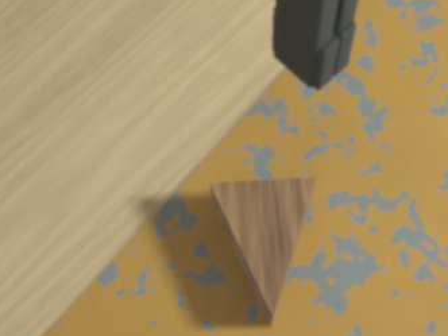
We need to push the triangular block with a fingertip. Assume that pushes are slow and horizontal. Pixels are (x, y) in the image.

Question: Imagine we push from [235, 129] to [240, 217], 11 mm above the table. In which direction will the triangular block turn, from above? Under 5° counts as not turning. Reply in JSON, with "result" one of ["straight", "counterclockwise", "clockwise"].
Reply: {"result": "counterclockwise"}
